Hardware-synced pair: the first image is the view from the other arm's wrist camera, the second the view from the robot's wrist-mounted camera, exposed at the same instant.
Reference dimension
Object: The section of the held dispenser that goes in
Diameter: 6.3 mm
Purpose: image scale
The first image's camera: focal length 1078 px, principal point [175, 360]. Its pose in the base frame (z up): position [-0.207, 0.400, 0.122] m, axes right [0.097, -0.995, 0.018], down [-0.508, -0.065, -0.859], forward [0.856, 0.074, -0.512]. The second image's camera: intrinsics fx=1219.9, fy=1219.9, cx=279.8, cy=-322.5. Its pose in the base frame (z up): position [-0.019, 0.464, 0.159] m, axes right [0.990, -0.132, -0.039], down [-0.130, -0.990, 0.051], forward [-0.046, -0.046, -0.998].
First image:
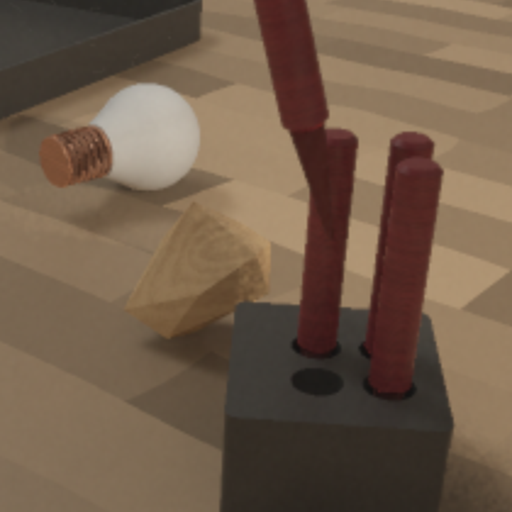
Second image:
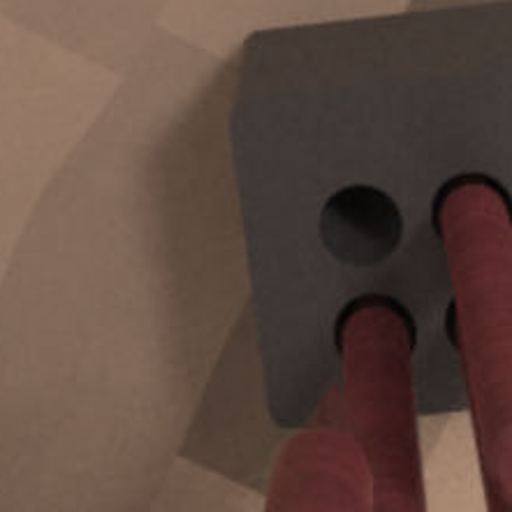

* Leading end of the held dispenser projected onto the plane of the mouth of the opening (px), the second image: [332, 225]
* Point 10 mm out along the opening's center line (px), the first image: [321, 337]
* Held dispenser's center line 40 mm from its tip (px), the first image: [283, 15]
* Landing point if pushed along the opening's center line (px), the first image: [315, 390]

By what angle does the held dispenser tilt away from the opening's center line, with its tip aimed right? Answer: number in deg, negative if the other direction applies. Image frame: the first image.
16

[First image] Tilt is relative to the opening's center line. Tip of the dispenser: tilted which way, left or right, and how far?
16° to the right

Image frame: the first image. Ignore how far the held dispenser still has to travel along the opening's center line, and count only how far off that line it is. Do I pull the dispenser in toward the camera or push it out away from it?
Push it out away from the camera, 3.5 mm.

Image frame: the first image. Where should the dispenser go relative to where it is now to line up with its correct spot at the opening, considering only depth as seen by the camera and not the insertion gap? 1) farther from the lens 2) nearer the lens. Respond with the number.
1
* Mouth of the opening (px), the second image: [360, 225]
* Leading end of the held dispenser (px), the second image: [333, 389]
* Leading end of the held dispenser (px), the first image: [330, 237]
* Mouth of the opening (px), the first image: [317, 381]
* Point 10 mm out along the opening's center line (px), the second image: [363, 268]
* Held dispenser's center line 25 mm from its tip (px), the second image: [319, 499]
